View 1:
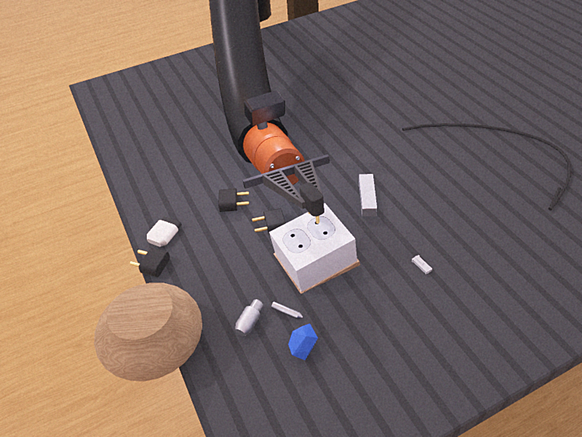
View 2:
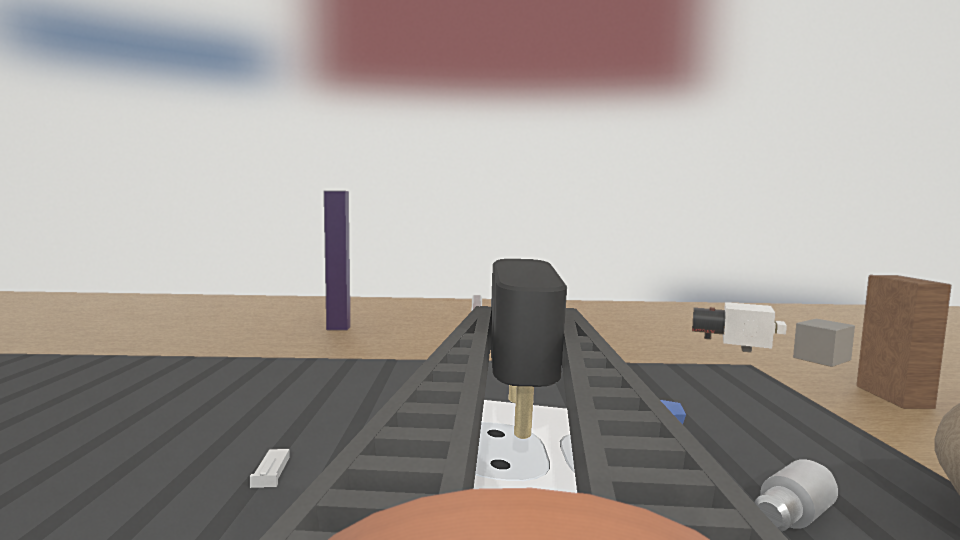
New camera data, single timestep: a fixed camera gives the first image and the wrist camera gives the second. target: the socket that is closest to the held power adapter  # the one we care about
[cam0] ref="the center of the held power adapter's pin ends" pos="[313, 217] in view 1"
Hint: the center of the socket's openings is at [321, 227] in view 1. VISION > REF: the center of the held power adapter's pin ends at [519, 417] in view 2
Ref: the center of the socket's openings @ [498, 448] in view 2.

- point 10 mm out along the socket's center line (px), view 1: [320, 222]
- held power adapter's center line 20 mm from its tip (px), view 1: [312, 204]
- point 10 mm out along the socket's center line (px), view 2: [502, 414]
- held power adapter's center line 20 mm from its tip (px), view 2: [522, 346]
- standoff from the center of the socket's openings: 12.9 mm
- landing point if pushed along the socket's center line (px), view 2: [512, 462]
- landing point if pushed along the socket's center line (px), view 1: [315, 225]

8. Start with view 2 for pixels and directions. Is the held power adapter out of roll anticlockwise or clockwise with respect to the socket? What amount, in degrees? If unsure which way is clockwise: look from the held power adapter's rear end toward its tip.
0 deg

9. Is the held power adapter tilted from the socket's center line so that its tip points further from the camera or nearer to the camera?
further

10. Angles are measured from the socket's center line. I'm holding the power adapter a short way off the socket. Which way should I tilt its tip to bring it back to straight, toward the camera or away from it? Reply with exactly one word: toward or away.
toward

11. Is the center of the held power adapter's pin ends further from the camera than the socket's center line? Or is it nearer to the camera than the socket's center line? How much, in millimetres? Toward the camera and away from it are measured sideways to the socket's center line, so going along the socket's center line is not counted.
nearer, 7.0 mm

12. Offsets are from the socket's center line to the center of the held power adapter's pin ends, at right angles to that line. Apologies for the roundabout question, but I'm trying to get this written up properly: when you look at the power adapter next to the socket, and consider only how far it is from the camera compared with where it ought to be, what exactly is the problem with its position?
It's too close to the camera

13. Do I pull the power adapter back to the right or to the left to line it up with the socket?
left

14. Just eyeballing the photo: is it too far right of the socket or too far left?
It's too far right.

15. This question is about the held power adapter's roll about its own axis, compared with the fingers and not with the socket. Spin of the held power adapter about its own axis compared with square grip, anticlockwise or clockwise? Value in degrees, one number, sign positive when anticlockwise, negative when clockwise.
6
